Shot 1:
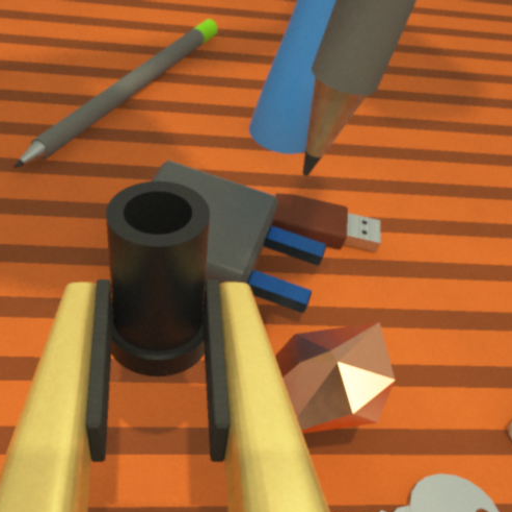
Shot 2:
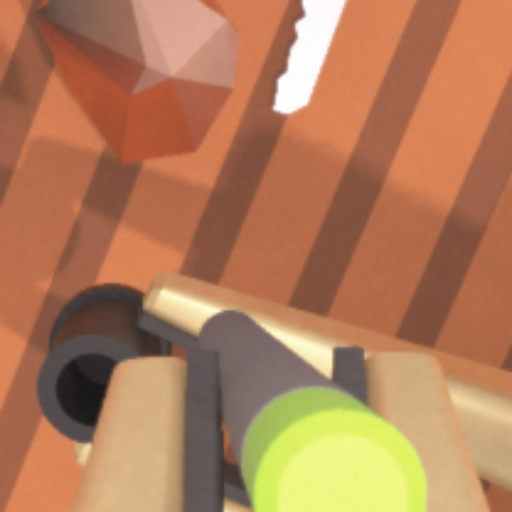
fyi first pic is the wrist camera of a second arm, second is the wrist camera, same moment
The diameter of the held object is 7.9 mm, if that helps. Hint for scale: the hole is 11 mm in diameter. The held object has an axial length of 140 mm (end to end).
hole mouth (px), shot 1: (157, 212)
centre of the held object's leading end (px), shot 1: (305, 174)
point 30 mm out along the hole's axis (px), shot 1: (157, 22)
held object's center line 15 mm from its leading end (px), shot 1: (349, 63)
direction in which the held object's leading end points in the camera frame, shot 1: [-0.19, 0.69, 0.70]
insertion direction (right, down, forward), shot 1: [0.00, 0.69, 0.73]
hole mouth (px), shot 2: (93, 390)
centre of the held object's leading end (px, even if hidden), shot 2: (225, 336)
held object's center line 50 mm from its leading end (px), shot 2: (244, 362)
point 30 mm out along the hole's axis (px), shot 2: (69, 452)
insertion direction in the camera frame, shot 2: [0.04, -0.30, 0.95]
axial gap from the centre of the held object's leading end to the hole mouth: 15.7 mm
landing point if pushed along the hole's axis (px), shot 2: (228, 311)
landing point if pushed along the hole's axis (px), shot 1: (288, 263)

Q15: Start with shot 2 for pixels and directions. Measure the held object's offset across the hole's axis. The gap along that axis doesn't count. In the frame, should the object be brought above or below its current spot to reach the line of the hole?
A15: Below

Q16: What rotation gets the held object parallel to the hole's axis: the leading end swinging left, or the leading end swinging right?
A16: right

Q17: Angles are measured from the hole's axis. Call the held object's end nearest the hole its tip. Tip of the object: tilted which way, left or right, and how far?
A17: 4° to the left

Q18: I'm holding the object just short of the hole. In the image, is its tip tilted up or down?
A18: Down
